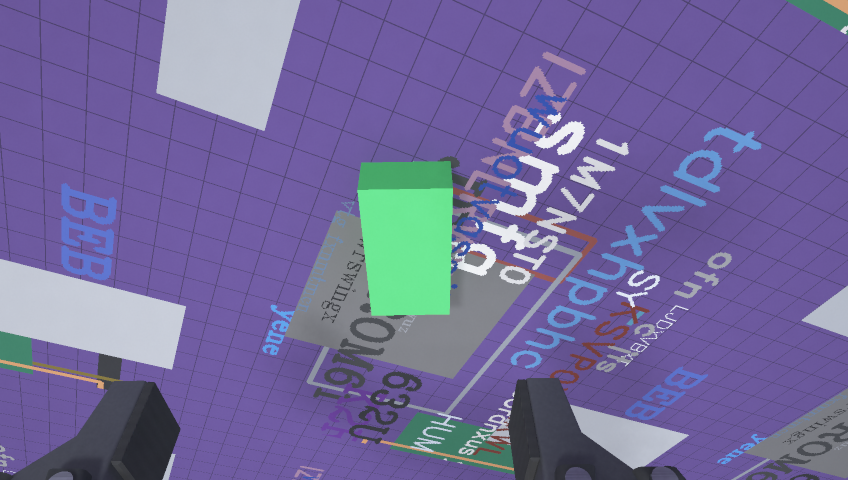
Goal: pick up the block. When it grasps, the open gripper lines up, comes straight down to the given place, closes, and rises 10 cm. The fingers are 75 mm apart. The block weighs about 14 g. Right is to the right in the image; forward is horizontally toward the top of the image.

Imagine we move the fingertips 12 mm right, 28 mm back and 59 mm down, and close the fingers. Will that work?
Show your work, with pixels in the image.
Open fingertips: (290, 296) and (514, 295)
Their height above the table: 3 mm
Way in: clear.
The fingers overlap it by 10 mm from their tips.
Width at the pads: 24 mm
Once gripped, the pads press on it head-on.
Weight: about 14 g
Center of mass: (408, 243), 23 mm horizontally from the middle of where it's gripped
The pads can hold that.
Answer: Yes

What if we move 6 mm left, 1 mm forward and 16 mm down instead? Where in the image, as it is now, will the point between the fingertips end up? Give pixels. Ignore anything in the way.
(322, 342)

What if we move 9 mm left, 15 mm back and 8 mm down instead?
(315, 410)

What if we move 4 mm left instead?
(322, 404)

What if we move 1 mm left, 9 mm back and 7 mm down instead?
(345, 400)
